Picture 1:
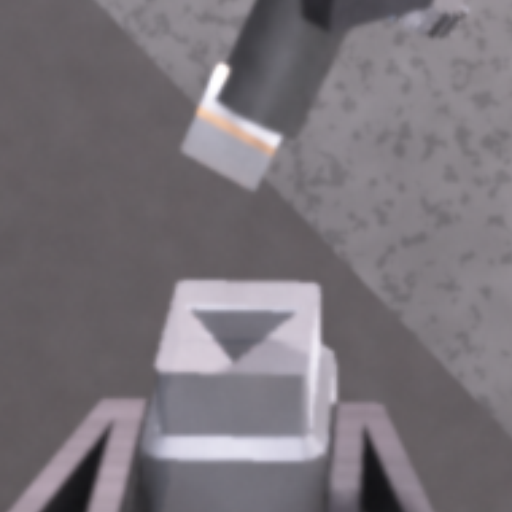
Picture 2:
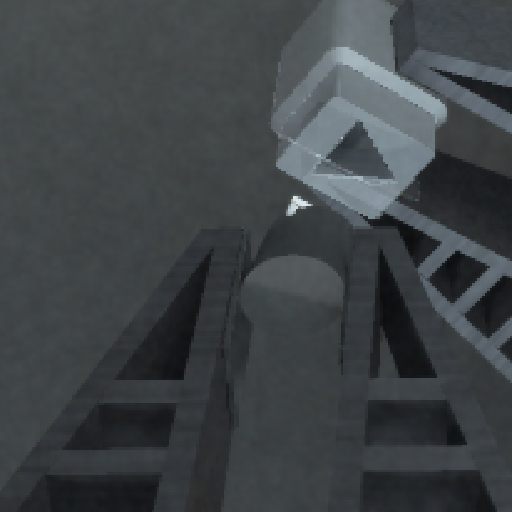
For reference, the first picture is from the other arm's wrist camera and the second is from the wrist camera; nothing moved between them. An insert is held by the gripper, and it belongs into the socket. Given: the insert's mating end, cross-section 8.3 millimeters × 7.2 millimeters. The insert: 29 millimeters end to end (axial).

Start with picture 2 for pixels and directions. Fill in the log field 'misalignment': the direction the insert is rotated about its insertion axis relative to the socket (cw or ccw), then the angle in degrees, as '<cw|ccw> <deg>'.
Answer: ccw 36

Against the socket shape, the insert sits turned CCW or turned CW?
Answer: CCW

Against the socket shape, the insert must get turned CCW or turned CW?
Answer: CW

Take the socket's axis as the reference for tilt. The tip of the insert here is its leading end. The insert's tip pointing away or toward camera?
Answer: away

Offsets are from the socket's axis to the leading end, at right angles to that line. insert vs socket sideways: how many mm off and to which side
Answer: 4 mm, left

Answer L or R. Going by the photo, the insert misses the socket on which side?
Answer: L

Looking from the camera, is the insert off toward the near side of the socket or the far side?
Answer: Near side

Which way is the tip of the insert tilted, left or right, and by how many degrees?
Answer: Right, 3 degrees

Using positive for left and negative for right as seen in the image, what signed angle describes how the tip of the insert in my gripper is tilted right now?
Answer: -3°

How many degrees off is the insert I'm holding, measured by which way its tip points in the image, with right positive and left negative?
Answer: 3°
